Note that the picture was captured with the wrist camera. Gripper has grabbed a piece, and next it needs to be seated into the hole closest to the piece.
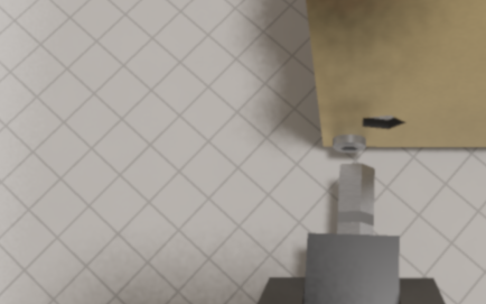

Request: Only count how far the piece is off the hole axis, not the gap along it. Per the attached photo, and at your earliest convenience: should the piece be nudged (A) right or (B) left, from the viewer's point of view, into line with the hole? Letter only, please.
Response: A

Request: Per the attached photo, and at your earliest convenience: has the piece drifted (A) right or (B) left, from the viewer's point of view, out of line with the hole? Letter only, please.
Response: B

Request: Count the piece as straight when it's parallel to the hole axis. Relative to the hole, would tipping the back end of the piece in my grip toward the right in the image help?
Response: Yes

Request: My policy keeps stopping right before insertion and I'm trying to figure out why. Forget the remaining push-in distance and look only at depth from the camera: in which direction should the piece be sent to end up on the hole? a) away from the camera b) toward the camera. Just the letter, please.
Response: b

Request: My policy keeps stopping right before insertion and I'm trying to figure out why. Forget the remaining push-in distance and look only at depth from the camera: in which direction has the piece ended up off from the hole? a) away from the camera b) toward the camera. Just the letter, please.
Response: a
